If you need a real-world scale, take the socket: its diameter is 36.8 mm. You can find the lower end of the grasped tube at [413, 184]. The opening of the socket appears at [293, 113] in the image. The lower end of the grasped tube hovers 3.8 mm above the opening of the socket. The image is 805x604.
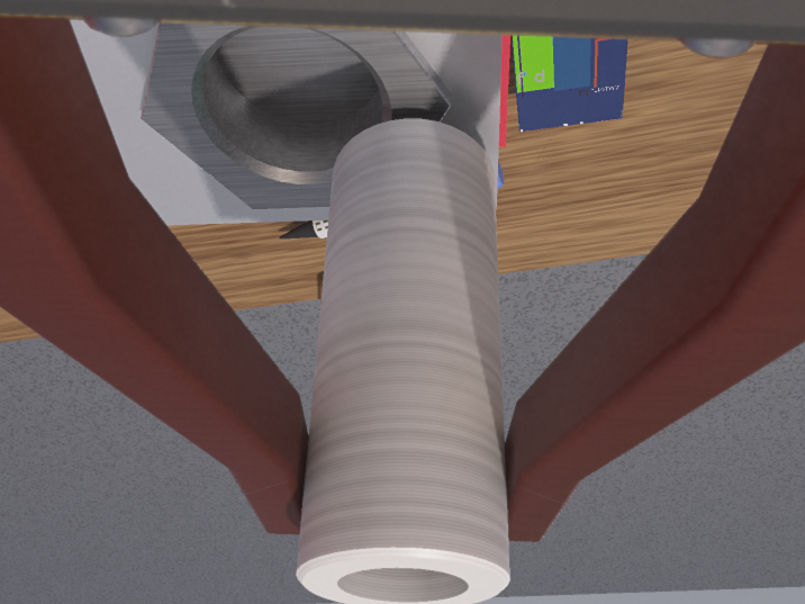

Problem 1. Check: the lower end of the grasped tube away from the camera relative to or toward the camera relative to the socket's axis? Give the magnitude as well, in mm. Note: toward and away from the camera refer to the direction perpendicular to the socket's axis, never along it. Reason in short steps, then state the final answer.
Leading end at [413, 184], socket at [293, 113]
Gap along the axis ≈ 3.8 mm
Pushed straight in, it lands at [413, 171]
Its miss has a component of 43.7 px away from the camera
Scale that way ≈ 3.56 px/mm
Offset = 43.7 / 3.56 = 12.3 mm
=> Away, 12.3 mm
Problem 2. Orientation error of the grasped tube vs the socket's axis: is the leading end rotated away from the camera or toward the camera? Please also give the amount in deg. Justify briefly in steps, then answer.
If it were straight, the grasped tube would be seen about 46° from end-on
It's seen about 46° from end-on
Its tail end leans 46 - 46 = 0°
=> 0°
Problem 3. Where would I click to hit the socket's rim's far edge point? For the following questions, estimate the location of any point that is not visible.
[294, 177]
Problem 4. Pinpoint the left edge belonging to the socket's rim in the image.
[202, 102]
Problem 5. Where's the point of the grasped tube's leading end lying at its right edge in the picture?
[492, 192]
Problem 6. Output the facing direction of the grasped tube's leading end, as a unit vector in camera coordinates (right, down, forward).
[0.02, -0.89, 0.45]
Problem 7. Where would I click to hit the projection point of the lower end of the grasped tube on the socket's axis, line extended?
[291, 126]
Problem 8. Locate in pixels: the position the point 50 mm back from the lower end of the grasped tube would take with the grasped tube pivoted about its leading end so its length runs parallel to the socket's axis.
[406, 380]
